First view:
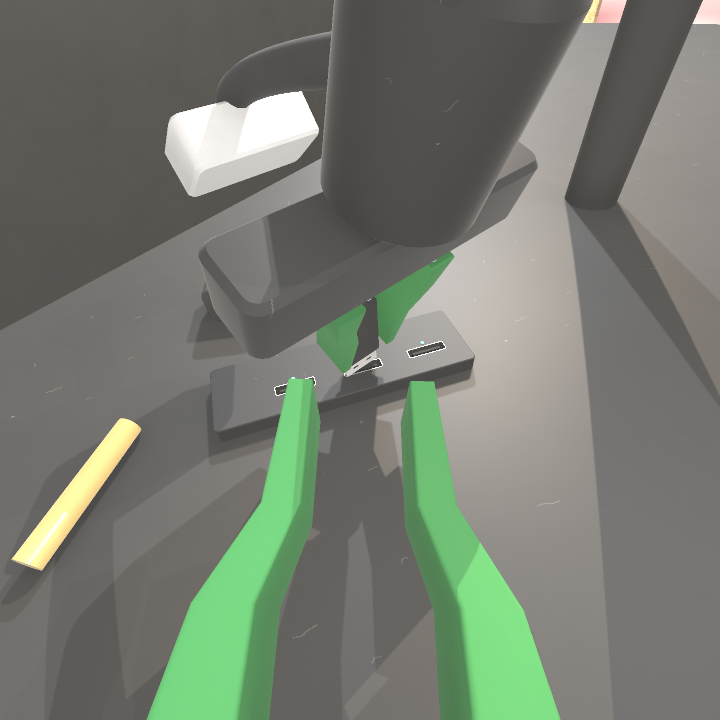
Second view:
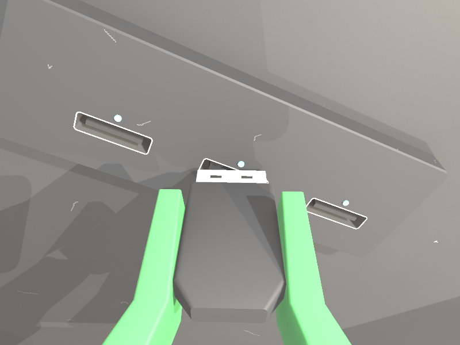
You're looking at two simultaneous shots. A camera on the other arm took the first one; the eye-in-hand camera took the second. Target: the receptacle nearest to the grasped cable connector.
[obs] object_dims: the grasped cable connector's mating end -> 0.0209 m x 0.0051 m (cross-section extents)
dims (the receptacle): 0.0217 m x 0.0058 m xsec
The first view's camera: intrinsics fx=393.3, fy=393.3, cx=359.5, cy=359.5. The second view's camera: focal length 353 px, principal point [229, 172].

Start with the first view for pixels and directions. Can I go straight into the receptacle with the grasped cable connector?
No. Turn the grasped cable connector 23 degrees clockwise, as seen from its rear end. Move the grasped cable connector 1.4 mm right and 0.8 mm closer to the camera. Then guide it straight in.
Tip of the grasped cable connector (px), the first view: [359, 364]
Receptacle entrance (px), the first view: [362, 367]
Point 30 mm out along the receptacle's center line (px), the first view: [358, 327]
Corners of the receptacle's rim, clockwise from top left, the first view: [342, 368], [379, 358], [382, 365], [345, 376]
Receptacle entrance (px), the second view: [233, 177]
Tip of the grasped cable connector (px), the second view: [231, 176]
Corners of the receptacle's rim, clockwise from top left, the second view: [205, 158], [268, 181], [259, 194], [198, 172]
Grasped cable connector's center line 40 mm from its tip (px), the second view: [229, 285]
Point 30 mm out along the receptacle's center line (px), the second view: [232, 250]
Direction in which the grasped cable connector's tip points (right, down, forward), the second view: [0.02, -0.60, 0.80]
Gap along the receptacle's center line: 1.5 mm
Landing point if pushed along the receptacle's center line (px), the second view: [231, 173]
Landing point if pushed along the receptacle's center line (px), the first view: [360, 366]
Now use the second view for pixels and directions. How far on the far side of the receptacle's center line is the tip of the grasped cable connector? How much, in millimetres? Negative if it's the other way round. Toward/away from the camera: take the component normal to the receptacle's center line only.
-1.5
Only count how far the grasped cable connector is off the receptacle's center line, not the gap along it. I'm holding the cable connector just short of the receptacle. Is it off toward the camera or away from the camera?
It's off toward the camera.
